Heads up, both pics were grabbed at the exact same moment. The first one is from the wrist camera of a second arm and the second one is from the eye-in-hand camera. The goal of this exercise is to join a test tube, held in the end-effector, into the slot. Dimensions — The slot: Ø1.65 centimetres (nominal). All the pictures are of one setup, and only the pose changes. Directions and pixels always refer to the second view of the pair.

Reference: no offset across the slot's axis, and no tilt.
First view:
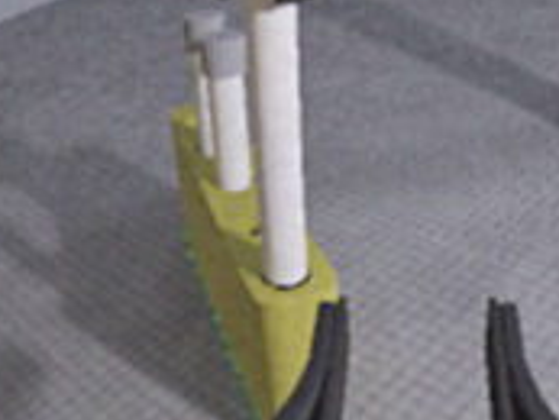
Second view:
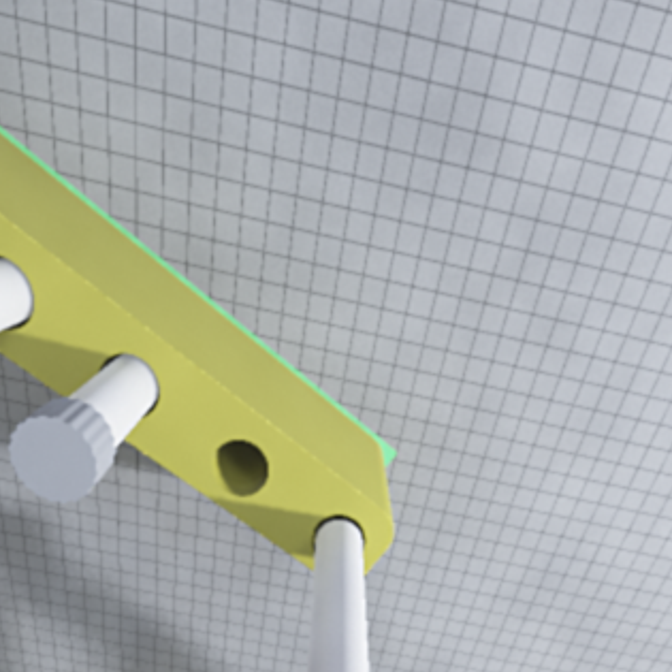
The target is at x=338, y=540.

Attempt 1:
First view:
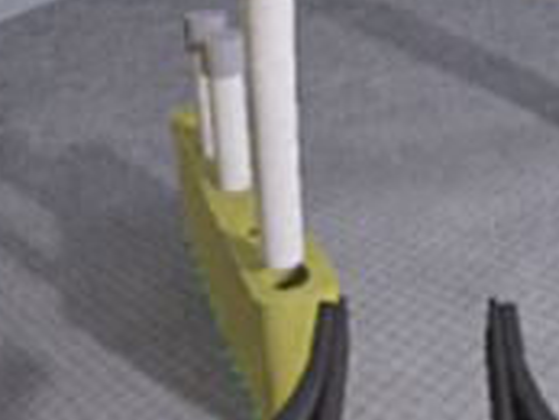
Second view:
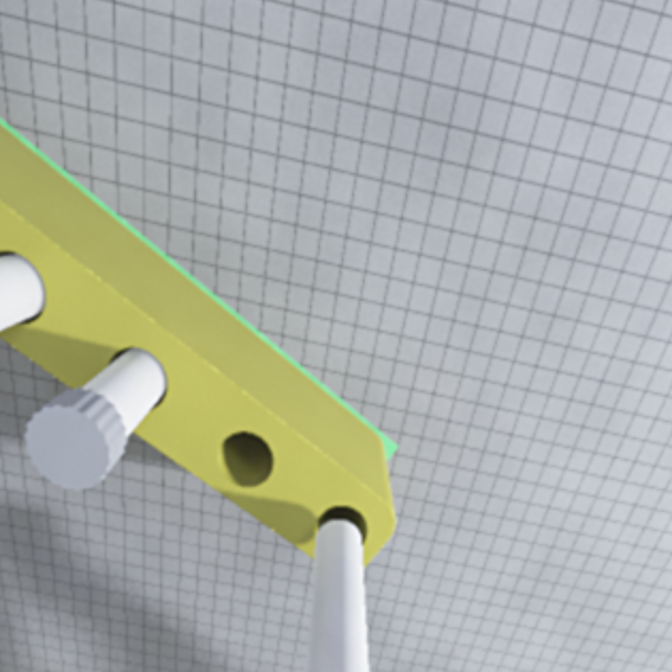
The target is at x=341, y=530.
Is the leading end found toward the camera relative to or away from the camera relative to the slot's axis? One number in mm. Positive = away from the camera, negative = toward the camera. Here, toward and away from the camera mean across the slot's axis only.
0.3
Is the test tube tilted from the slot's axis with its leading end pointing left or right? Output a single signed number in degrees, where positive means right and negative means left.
0
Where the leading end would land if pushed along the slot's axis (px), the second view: x=338, y=531

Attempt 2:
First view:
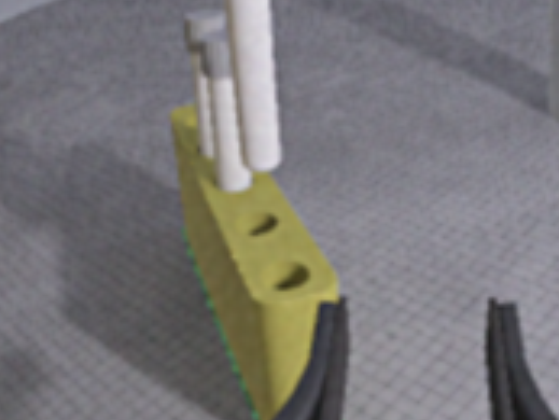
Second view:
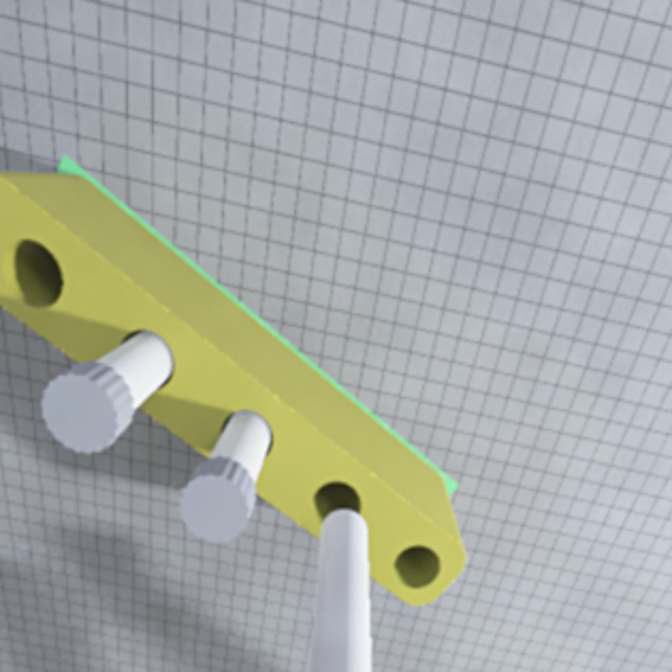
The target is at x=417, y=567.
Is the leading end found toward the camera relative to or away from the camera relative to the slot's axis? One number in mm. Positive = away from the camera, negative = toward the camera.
-25.9
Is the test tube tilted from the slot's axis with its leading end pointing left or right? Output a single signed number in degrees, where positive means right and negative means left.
0
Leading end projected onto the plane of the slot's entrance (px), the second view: x=345, y=501
